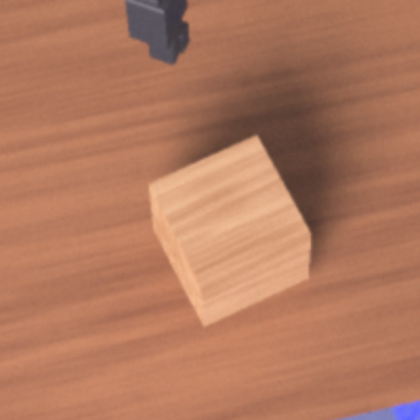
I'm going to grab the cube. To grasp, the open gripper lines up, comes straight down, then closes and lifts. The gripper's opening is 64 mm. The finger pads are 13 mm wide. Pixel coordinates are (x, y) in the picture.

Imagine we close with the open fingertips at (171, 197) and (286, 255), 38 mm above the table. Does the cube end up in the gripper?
No
